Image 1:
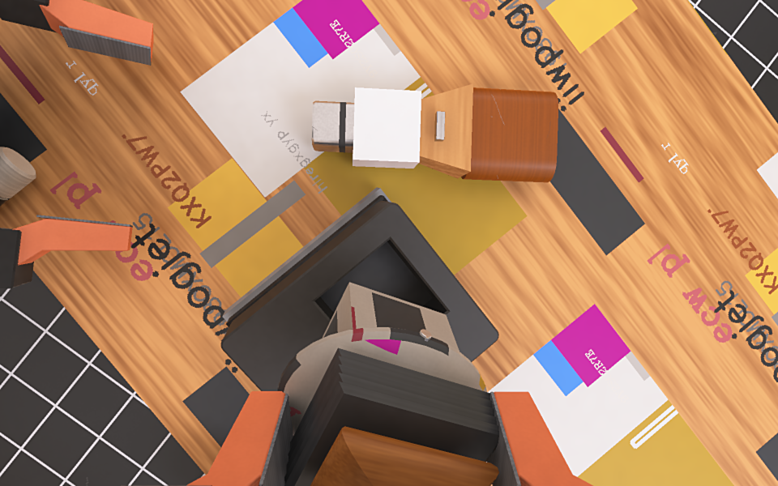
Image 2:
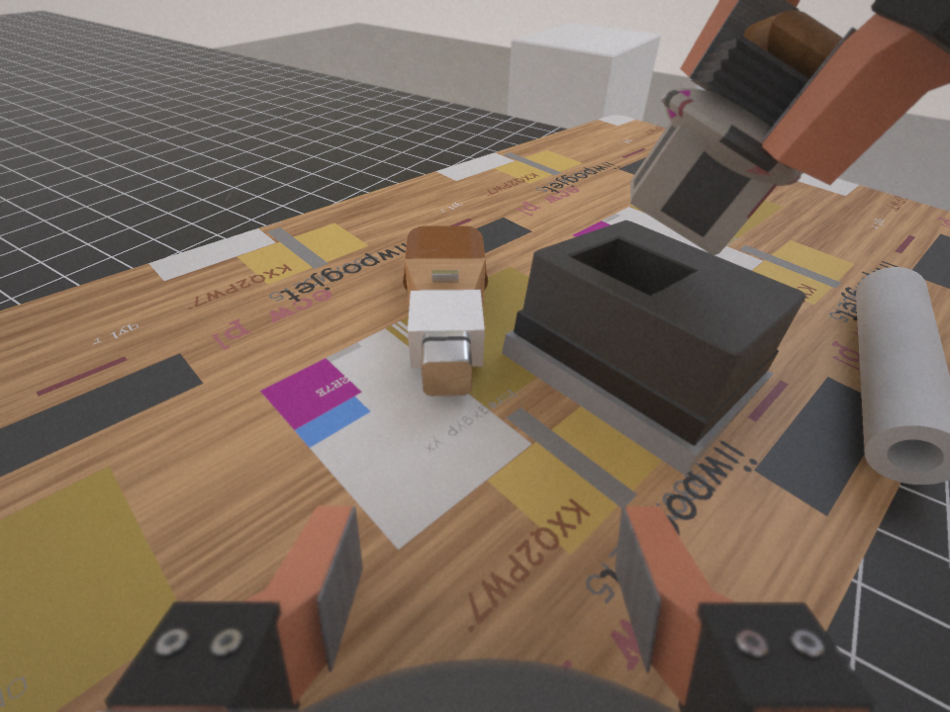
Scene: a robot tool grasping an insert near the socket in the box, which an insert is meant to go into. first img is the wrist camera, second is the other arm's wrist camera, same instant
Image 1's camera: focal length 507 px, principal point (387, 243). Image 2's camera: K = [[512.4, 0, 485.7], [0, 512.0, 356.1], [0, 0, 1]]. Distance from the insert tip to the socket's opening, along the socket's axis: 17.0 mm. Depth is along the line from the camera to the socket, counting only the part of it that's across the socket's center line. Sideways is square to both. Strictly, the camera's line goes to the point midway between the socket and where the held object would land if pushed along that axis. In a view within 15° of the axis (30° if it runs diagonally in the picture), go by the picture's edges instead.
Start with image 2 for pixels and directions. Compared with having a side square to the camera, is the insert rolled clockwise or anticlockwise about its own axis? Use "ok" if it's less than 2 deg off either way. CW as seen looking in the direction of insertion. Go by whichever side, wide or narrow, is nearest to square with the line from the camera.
Anticlockwise
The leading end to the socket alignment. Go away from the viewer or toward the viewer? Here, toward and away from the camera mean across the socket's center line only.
Away
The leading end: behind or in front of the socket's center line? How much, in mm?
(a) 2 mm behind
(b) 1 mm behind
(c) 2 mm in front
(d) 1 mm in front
c
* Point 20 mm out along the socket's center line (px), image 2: (652, 201)
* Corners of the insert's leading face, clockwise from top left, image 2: (630, 185), (701, 230), (713, 255), (630, 203)
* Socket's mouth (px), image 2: (633, 262)
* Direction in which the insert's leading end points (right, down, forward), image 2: [-0.46, 0.72, 0.53]
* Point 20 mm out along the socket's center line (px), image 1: (393, 323)
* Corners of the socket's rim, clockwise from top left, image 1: (314, 301), (390, 239), (447, 311), (375, 371)
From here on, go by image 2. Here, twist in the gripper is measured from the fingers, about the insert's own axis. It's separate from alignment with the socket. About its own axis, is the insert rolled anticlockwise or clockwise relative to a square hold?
Clockwise
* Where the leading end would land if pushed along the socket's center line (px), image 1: (368, 320)
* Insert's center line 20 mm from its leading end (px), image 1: (383, 387)
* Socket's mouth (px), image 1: (382, 306)
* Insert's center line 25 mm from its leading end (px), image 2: (728, 138)
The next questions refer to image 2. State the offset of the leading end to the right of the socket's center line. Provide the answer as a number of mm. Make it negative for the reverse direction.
+6
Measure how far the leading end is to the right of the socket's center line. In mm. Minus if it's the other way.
+6
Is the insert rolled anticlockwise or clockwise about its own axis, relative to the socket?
Anticlockwise
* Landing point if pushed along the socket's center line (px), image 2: (650, 269)
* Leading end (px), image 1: (376, 336)
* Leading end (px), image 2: (668, 218)
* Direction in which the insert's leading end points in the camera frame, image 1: [-0.11, -0.44, 0.89]
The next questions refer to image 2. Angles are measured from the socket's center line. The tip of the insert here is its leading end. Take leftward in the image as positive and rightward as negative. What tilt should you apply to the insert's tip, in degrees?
-18.8°
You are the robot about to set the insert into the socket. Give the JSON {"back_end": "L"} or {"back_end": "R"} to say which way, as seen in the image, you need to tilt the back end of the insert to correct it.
{"back_end": "L"}
